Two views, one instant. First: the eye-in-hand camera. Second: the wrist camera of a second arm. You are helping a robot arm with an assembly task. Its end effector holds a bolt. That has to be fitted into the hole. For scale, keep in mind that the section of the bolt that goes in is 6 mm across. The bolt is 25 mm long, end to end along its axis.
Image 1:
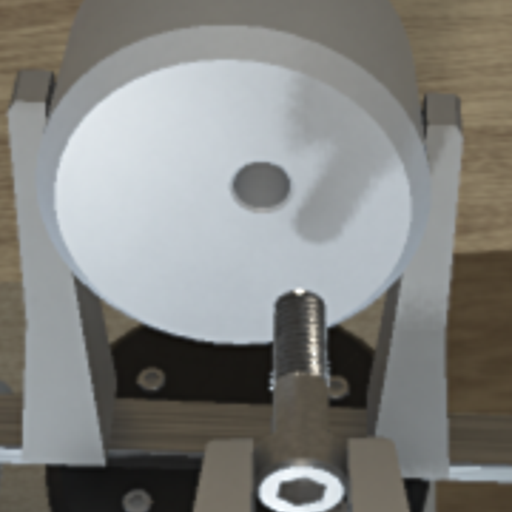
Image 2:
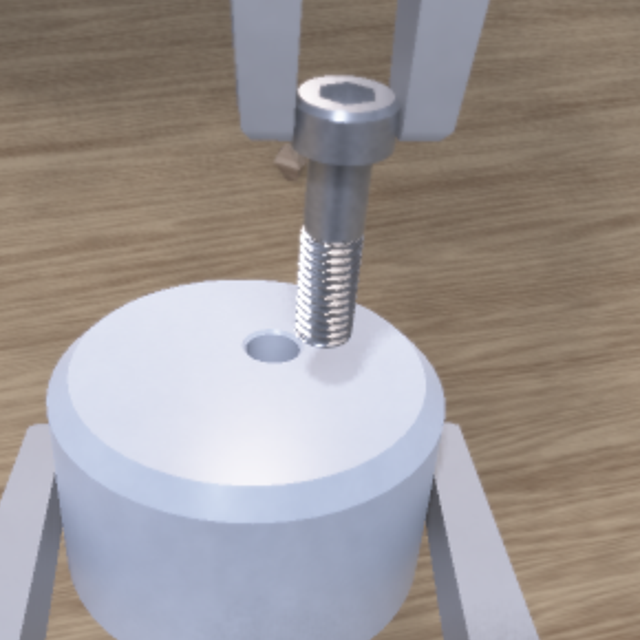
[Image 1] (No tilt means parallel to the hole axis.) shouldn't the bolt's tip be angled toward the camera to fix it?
no
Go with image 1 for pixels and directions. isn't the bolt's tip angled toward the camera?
yes
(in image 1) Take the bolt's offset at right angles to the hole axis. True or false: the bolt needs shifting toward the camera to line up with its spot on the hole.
True
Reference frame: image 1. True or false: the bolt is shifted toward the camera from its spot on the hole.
False
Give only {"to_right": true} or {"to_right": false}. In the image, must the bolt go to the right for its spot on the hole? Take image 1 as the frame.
{"to_right": false}
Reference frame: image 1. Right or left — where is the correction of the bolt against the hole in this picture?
Left
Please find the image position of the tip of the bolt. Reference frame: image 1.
(299, 306)
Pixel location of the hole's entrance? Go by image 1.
(261, 187)
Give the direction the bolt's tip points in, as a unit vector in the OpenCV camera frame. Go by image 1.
[-0.03, -0.76, 0.65]
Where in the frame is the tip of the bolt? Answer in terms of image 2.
(323, 332)
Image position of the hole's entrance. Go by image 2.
(272, 345)
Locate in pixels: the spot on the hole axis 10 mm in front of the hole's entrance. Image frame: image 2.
(276, 269)
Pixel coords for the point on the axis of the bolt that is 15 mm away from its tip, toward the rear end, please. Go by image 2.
(336, 199)
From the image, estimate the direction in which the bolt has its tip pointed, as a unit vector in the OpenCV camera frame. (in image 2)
[-0.04, 0.78, 0.63]
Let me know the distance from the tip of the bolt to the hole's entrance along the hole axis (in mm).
8.3
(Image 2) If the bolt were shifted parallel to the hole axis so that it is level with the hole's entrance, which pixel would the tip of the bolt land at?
(317, 397)
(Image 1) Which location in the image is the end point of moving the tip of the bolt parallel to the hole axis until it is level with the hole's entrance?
(299, 258)
